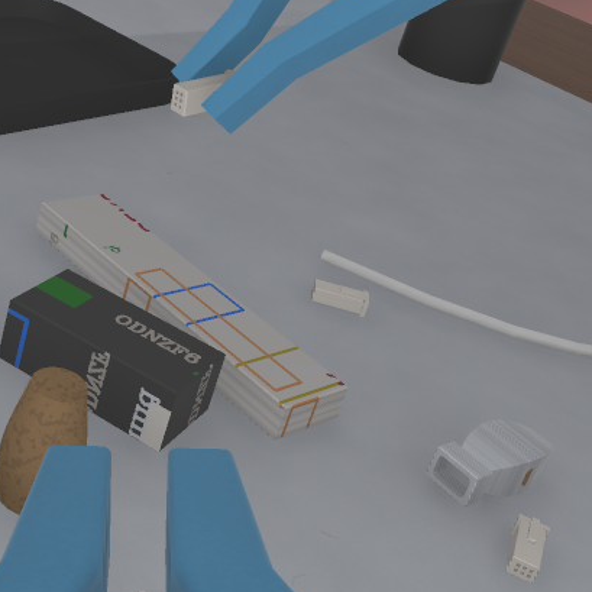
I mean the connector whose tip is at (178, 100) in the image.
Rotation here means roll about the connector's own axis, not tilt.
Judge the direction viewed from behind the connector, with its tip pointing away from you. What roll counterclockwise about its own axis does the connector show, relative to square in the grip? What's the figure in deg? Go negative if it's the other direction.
-16.9
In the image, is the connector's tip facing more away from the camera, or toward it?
Toward
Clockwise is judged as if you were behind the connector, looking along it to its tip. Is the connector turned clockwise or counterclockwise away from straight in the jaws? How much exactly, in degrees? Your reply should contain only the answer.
Clockwise, 16.9°
